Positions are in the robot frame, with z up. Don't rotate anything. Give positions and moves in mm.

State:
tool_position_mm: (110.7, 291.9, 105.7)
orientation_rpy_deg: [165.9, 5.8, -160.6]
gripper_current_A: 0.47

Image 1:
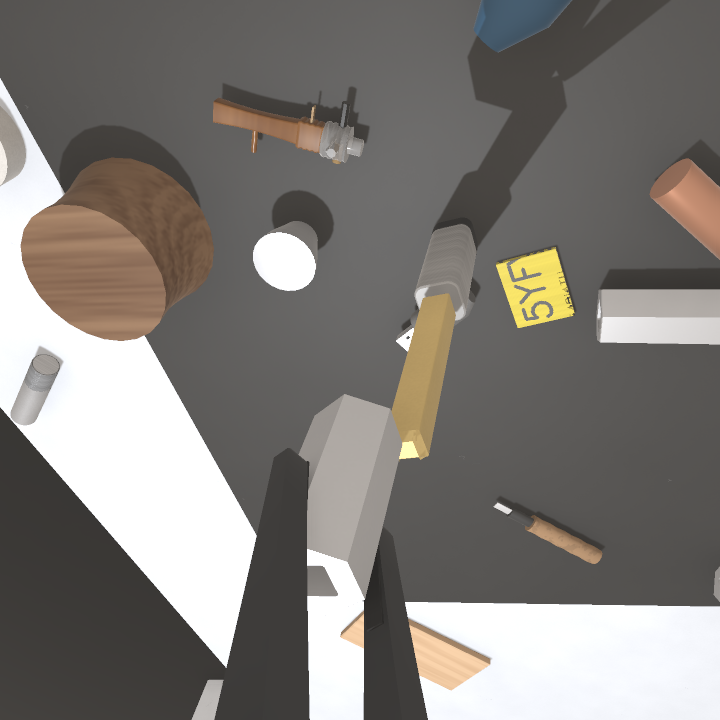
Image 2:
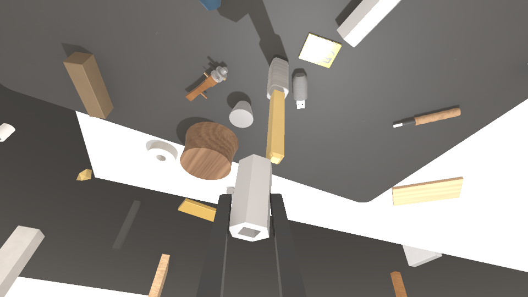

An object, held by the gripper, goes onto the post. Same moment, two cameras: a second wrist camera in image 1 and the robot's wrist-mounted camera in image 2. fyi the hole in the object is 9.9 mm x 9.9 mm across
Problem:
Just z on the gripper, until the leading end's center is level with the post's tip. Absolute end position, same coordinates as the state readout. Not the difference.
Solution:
(110.7, 291.9, 105.3)
